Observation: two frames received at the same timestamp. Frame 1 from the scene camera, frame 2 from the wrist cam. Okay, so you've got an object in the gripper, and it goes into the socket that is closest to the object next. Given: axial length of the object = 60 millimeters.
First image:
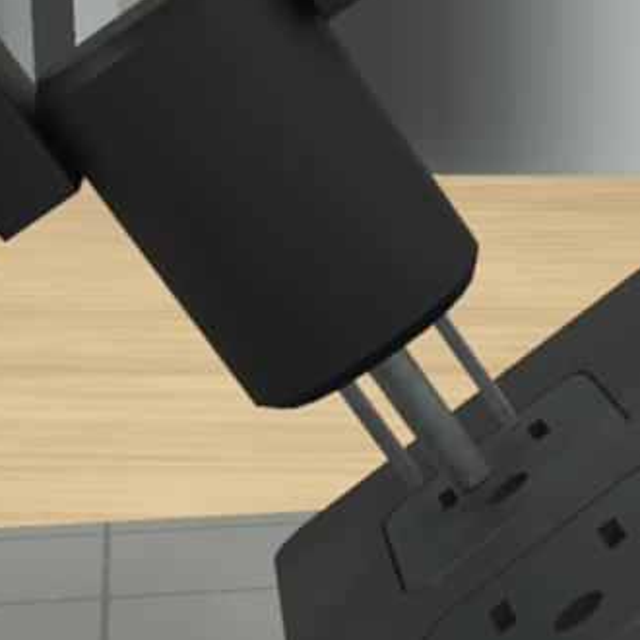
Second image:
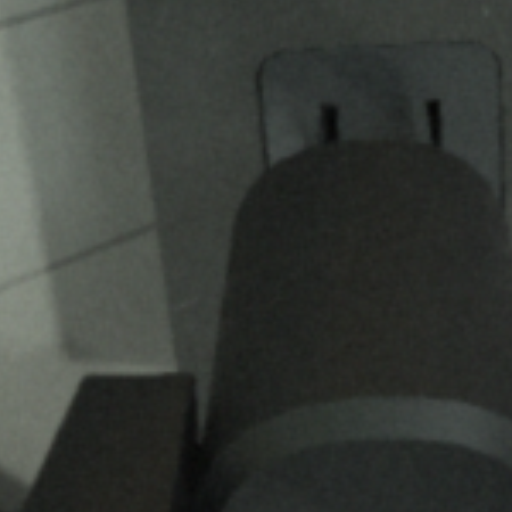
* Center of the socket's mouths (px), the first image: (499, 475)
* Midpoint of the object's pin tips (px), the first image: (469, 466)
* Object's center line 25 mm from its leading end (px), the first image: (339, 285)
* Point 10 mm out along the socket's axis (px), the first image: (444, 405)
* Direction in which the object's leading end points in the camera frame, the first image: [0.54, 0.78, 0.30]
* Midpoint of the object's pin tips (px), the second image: (365, 159)
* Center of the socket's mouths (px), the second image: (383, 164)
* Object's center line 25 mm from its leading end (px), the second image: (371, 282)
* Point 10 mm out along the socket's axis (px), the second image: (383, 205)
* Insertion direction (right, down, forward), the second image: [0.02, -0.35, 0.94]
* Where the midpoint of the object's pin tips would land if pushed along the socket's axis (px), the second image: (366, 150)
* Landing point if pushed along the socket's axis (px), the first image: (481, 482)

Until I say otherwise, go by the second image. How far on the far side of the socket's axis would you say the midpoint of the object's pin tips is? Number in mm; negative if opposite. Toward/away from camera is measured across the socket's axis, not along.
-1.9

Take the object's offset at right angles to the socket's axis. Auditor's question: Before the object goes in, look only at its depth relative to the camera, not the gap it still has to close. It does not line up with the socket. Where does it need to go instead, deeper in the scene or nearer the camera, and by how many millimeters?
Deeper in the scene, 1.9 mm

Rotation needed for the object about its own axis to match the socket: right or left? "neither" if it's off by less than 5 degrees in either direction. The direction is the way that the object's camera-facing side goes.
neither

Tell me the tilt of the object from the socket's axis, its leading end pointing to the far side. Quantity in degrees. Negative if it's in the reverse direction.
-2

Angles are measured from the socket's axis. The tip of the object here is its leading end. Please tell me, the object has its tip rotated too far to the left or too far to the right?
Too far to the left.

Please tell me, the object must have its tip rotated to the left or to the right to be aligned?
To the right.

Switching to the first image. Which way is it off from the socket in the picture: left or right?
Left

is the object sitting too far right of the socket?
no
